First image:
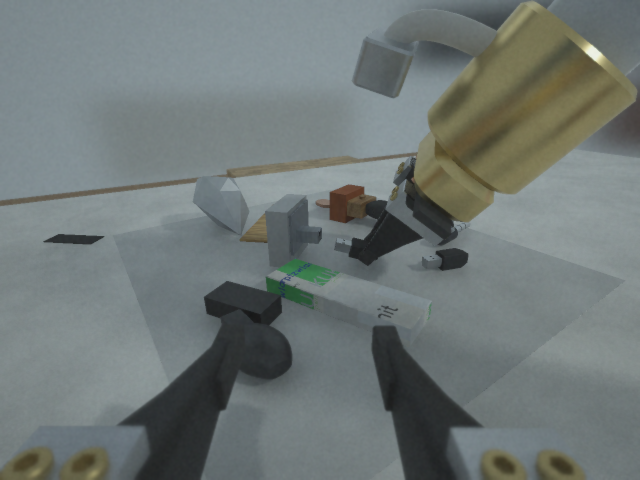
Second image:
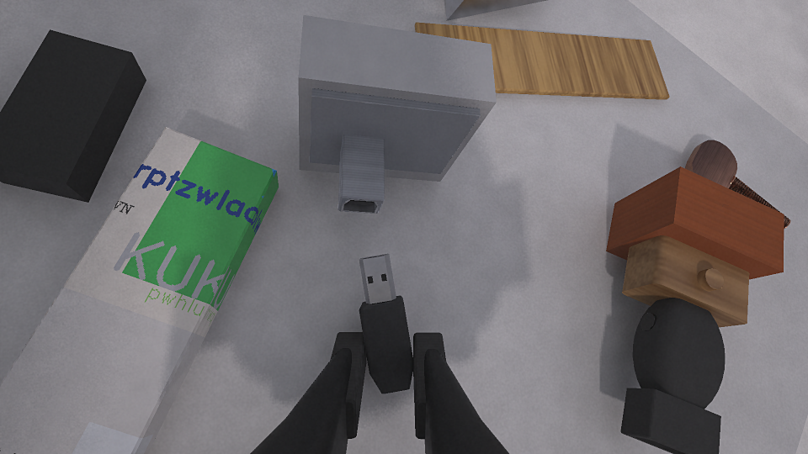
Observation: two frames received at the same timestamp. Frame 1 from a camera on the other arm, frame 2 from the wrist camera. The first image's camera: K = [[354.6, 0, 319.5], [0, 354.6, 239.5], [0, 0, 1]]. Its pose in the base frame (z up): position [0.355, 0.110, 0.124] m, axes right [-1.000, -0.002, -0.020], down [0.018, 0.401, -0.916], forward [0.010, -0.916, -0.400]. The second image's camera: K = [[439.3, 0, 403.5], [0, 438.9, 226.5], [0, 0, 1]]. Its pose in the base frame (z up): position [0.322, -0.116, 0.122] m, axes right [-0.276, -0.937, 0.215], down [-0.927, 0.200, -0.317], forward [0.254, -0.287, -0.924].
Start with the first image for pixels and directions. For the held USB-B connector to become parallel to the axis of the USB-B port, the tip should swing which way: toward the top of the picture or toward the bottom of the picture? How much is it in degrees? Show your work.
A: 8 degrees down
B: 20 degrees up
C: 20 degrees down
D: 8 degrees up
Tip at (335, 243)
20 mm back along its center line: (360, 249)
If it were straight, that would be at (361, 245)
The difference has a component of 3.6 px toward the bottom of the picture
At about 1.3 px/mm, that's 3.6 / 1.3 = 2.8 mm
Its rear end leans asin(2.8 / 20) = 8° that way, so its tip points toward the top of the picture
=> A
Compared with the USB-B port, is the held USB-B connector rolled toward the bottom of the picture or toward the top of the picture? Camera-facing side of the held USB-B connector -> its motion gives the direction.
down
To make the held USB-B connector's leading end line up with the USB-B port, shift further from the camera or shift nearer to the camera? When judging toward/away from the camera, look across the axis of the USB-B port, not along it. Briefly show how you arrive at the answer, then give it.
The first image: tip at (335, 243), USB-B port at (320, 235)
The second image: tip at (374, 256), USB-B port at (360, 206)
Let g be the gap along the axis, d the offset away from the first image's camera, and s the offset downward in the first image
s ≈ 4.9 mm
In the first image it looks 12.4 mm out along the axis: 0.97 g + 0.26 d = 12.4
In the second image it looks 3.8 mm across the axis (right is positive): 0.86 d - 0.51 s = 3.8
Solving: g = 10.8 mm, d = 7.3 mm
=> nearer
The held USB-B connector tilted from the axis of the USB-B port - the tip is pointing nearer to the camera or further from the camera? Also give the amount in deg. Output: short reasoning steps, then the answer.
If it were straight, the held USB-B connector would be seen about 78° from end-on
It's seen about 95° from end-on
Its rear end leans 95 - 78 = 17° further from the camera, so its tip points nearer to the camera
=> nearer, 17 degrees
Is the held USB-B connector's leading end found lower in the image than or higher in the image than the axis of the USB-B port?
lower
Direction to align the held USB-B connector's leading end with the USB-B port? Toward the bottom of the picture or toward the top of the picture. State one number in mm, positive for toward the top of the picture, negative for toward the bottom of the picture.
+4.9
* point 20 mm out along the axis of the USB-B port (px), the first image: (345, 238)
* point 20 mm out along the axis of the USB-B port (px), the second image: (358, 284)
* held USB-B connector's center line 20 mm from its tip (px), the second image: (386, 331)
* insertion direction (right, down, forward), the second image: [-0.01, -0.95, 0.32]
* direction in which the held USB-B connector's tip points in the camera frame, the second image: [-0.16, -0.99, 0.03]
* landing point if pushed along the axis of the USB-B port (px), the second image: (374, 217)
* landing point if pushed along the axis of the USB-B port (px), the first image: (321, 242)
